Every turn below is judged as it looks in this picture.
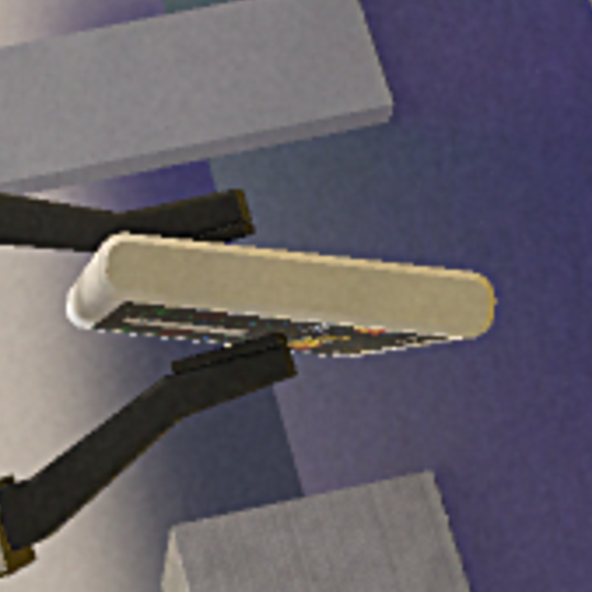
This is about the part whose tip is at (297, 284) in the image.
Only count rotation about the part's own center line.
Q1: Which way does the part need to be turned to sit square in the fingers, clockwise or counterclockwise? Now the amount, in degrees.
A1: Counterclockwise, 22°
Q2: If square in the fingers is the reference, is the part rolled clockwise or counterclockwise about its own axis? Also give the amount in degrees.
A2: Clockwise, 22°
